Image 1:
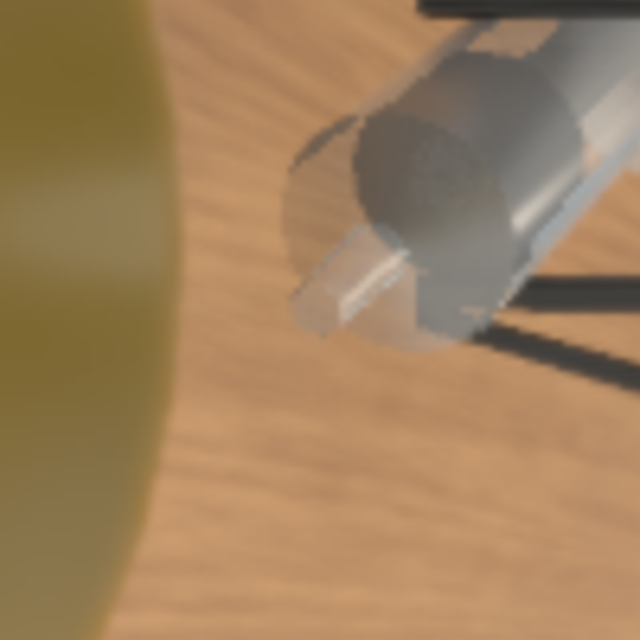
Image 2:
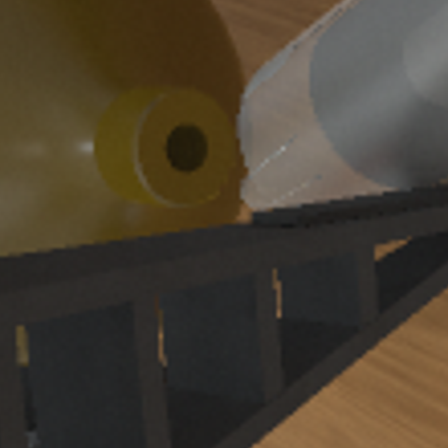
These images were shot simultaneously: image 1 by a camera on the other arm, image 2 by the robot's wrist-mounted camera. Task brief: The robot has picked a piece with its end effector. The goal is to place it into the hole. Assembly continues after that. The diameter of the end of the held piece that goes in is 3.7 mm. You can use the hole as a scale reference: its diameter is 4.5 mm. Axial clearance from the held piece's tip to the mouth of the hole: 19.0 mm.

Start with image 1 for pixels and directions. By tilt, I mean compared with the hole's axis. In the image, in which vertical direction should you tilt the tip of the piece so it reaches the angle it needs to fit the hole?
Up
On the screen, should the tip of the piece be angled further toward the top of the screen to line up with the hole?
Yes
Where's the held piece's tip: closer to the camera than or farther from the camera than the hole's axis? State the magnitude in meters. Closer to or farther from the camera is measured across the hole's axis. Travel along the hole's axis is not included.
Closer, 0.0034 m
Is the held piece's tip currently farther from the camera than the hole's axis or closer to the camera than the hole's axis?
Closer
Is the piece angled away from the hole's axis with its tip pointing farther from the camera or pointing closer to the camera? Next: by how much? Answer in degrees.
0°
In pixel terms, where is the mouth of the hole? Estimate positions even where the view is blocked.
(64, 257)
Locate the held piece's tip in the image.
(314, 310)
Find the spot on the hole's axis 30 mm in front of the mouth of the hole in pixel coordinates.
(347, 257)
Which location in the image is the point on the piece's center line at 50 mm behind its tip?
(597, 48)
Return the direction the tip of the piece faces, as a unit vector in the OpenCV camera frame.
[-0.31, 0.41, -0.86]
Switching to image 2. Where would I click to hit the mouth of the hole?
(187, 148)
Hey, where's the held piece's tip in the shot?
(256, 193)
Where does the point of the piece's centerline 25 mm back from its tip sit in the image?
(426, 74)
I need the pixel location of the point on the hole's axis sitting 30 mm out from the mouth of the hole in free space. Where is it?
(365, 159)
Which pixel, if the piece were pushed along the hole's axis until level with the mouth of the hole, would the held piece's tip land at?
(155, 182)
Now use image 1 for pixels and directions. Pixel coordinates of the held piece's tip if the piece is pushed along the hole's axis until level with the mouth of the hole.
(127, 318)
